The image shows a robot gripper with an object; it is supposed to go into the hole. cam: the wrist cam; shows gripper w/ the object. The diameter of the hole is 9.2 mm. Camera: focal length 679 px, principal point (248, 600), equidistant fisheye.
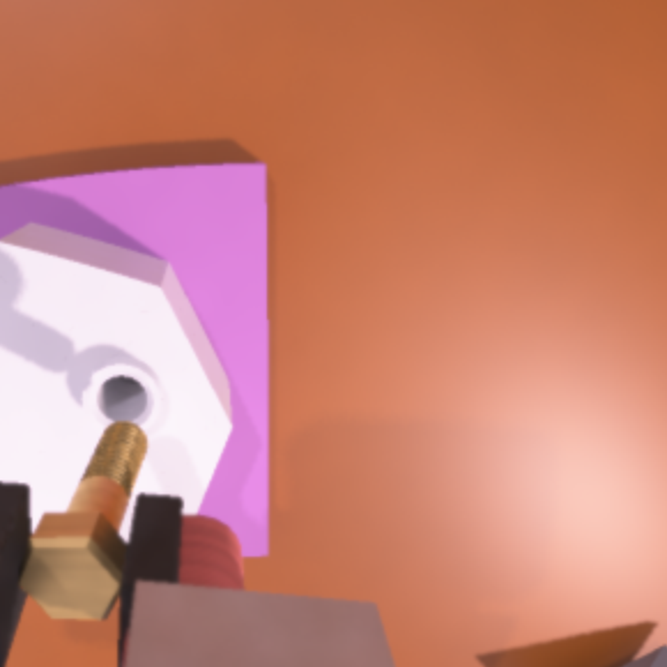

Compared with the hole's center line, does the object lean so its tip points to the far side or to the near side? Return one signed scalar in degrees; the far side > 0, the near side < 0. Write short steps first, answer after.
If it were straight, the object would be seen about 26° from end-on
It's seen about 30° from end-on
Its back end leans 30 - 26 = 4° to the far side, so its tip points to the near side
Final answer: -4

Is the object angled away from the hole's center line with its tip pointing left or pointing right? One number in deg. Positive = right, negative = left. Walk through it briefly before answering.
Tip at (125, 441)
30 mm back along its center line: (80, 552)
If it were straight, that would be at (100, 546)
The difference has a component of 17.9 px left
At about 7.97 px/mm, that's 17.9 / 7.97 = 2.2 mm
Its back end leans asin(2.2 / 30) = 4° that way, so its tip points right
Final answer: 4

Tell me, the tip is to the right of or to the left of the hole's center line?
right

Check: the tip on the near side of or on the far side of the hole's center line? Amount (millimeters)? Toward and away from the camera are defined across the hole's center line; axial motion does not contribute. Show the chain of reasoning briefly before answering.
Tip at (125, 441), hole at (121, 401)
Gap along the axis ≈ 12.5 mm
Pushed straight in, it lands at (132, 411)
Its miss has a component of 5.9 px to the far side
Scale that way ≈ 5.17 px/mm
Offset = 5.9 / 5.17 = 1.1 mm
Final answer: far side, 1.1 mm

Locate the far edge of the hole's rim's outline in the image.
(114, 424)

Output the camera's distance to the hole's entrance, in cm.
12.1 cm

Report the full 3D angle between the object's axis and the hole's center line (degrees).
5°
